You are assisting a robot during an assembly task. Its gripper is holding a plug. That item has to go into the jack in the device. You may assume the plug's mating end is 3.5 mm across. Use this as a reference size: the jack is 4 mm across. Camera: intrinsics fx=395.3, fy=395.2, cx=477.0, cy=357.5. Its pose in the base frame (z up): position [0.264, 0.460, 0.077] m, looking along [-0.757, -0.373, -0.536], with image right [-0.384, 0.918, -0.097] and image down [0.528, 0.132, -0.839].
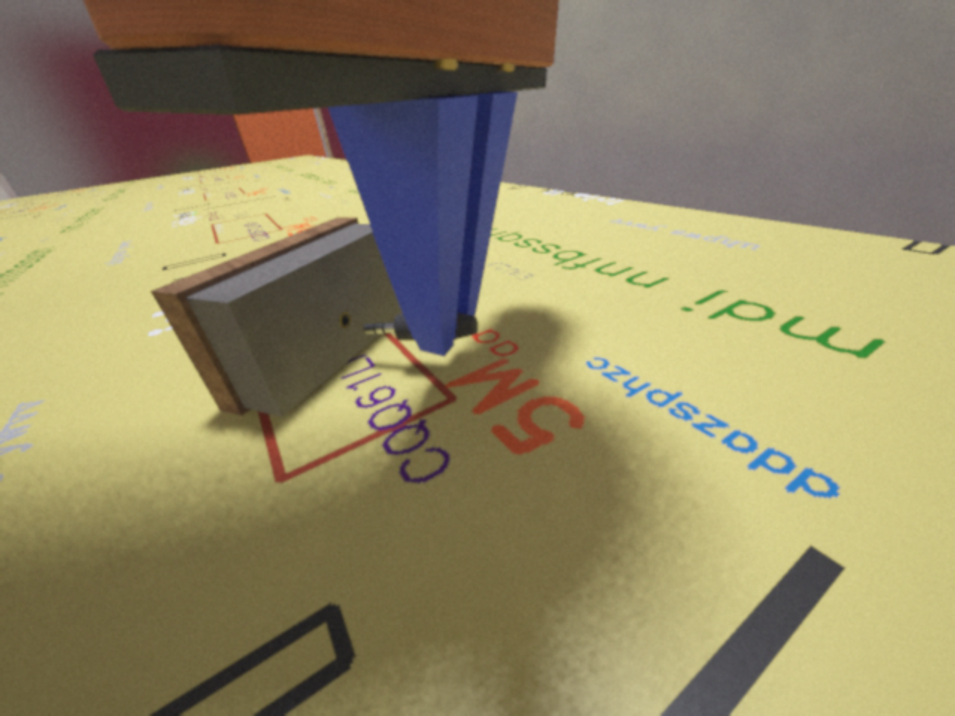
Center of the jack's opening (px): (345, 320)
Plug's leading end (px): (365, 328)
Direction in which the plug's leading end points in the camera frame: [-0.95, 0.00, 0.31]
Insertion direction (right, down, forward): [-0.92, -0.13, 0.37]
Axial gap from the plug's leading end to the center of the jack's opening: 0.79 cm
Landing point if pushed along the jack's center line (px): (347, 326)
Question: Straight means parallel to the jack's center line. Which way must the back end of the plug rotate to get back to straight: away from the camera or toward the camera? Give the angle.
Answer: Toward the camera, 4°
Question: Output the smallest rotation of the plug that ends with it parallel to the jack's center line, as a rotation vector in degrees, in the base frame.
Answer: [-4, 0, -8]
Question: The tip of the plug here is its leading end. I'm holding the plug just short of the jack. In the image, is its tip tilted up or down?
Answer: Down
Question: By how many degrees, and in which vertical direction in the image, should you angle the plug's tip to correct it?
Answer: 8° up
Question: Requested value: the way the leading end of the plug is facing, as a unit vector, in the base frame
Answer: [0.13, -0.99, -0.08]
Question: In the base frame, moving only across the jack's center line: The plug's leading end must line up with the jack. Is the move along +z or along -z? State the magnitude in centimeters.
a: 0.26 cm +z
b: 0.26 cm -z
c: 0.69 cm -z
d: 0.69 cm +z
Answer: a
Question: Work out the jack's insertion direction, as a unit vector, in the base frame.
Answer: [0.00, -1.00, 0.00]
